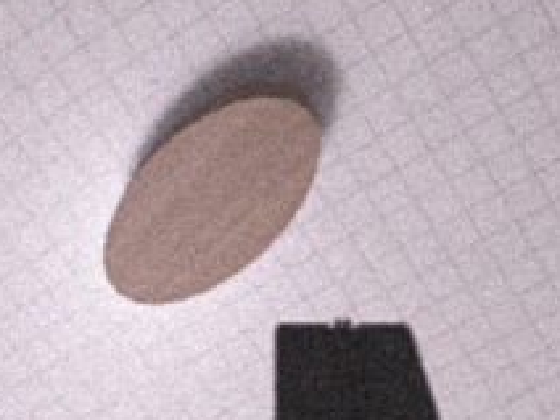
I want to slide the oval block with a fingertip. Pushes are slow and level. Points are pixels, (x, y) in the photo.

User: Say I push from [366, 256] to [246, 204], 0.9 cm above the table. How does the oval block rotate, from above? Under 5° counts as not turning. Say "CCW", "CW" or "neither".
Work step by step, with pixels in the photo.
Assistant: In the photo, it goes mostly left.
The center of mass is at [211, 193]. Projected to the push's height, it's at [212, 188].
The push's line passes through the center of mass.
Pushing left, through the center of mass, slides it with almost no turn.
Answer: neither
